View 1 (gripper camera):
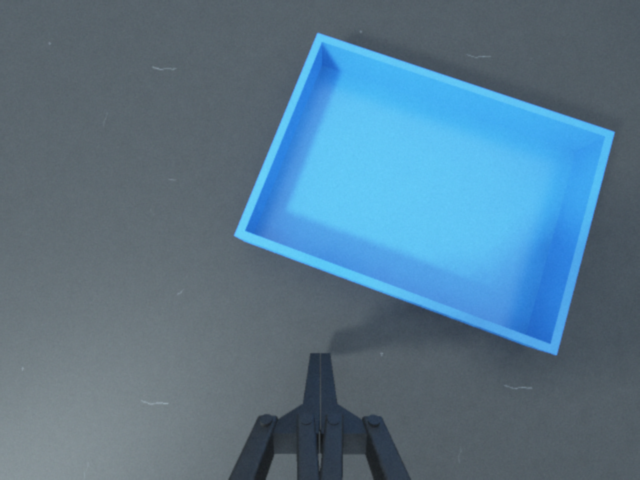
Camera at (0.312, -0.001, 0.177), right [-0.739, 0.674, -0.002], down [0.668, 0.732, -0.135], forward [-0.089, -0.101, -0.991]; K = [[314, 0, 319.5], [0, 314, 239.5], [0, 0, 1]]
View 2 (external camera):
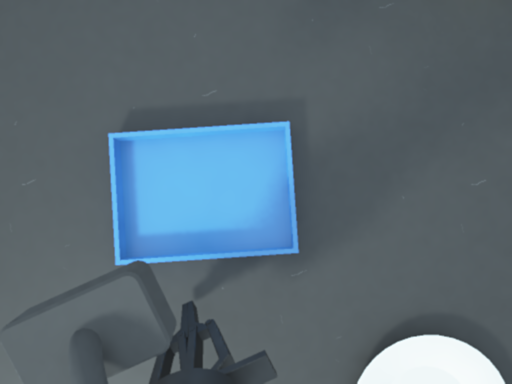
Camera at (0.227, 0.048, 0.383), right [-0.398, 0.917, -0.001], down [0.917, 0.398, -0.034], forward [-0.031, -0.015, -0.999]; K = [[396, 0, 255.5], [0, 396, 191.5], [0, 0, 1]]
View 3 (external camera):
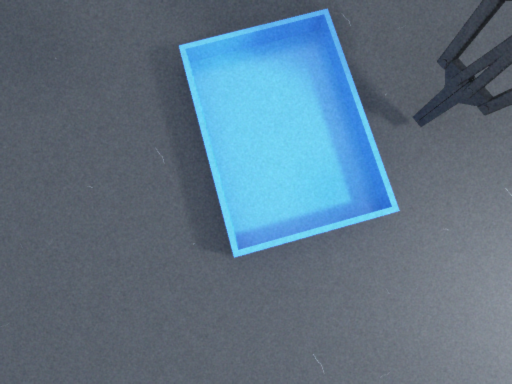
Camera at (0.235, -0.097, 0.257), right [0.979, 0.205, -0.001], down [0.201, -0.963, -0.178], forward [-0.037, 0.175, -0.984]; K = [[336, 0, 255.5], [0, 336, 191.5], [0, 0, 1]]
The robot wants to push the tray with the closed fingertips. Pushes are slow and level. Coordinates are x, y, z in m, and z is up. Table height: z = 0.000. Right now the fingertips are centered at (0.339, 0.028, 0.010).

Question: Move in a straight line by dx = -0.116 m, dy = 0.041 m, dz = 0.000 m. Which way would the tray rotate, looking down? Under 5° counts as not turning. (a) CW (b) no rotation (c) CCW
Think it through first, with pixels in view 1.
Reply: The push goes from (320, 361) to (533, 267).
In view 1, it goes mostly right.
The center of mass is at (418, 191).
The push's line passes below the center of mass.
Pushing right, below the center of mass, turns it counterclockwise.
Answer: c

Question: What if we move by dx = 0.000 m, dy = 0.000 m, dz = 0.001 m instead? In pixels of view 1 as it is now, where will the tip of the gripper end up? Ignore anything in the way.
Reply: (320, 362)

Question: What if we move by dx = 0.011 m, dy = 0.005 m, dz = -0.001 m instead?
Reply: (311, 384)

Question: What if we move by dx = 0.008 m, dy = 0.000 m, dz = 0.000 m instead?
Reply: (308, 372)

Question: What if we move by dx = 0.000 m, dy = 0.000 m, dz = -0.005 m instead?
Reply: (320, 359)
